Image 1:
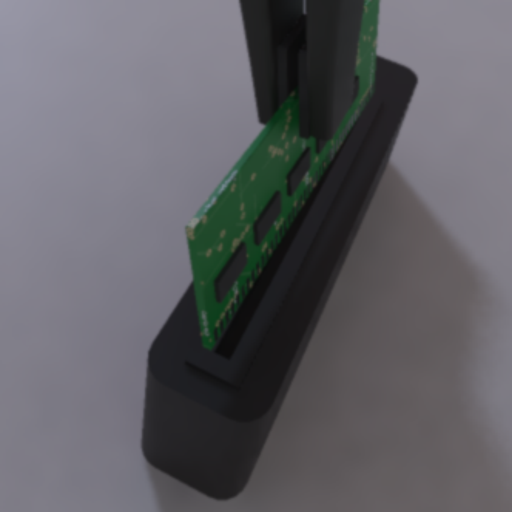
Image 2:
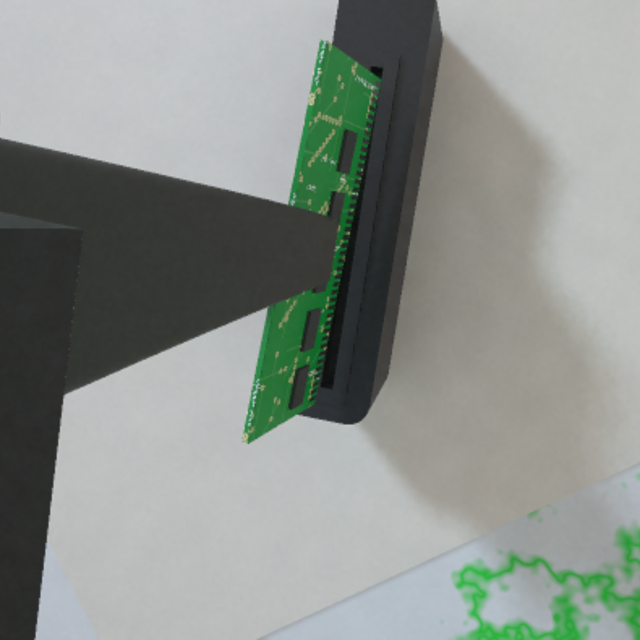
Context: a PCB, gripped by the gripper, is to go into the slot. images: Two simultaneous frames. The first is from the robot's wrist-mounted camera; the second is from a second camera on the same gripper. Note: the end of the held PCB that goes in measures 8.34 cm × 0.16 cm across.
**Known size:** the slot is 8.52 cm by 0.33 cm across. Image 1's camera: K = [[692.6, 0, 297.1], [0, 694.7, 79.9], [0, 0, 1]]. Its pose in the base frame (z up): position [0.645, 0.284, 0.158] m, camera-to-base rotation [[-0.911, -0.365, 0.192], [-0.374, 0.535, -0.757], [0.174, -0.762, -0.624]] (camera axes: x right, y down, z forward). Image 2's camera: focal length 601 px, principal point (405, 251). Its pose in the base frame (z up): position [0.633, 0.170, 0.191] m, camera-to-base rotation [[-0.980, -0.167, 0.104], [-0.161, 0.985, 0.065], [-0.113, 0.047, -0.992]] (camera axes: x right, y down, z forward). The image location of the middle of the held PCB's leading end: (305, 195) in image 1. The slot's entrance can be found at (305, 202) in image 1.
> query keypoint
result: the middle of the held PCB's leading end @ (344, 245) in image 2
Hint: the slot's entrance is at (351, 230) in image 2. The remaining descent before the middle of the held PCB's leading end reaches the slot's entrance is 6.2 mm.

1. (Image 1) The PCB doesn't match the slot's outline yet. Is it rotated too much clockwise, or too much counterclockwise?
It's rotated too much clockwise.
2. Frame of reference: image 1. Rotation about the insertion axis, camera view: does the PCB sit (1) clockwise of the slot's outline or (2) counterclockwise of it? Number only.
1
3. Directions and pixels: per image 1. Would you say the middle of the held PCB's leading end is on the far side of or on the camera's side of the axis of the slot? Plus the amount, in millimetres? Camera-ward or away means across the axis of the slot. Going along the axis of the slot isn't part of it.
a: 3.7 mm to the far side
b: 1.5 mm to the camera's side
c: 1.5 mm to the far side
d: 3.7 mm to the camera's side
d
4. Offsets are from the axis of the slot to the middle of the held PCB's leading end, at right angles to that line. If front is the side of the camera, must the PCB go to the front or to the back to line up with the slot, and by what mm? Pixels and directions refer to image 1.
To the back, 3.7 mm.
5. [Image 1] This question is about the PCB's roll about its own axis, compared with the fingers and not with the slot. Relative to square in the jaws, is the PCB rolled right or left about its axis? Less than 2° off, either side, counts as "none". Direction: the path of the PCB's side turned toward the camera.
left
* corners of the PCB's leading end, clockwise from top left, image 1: (365, 96), (370, 97), (216, 341), (209, 338)
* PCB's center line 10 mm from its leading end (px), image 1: (305, 162)
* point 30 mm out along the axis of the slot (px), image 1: (332, 106)
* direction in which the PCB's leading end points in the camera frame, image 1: [0.01, 0.81, 0.59]
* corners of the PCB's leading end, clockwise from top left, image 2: (374, 87), (380, 88), (316, 396), (310, 394)
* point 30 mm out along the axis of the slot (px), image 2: (322, 232)
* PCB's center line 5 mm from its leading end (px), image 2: (336, 245)
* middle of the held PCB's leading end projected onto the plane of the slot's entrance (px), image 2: (349, 244)
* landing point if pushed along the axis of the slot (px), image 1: (300, 213)
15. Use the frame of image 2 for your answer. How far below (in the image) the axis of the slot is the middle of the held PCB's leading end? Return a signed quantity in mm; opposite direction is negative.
3.7
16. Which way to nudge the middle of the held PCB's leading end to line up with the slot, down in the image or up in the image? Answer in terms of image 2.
up
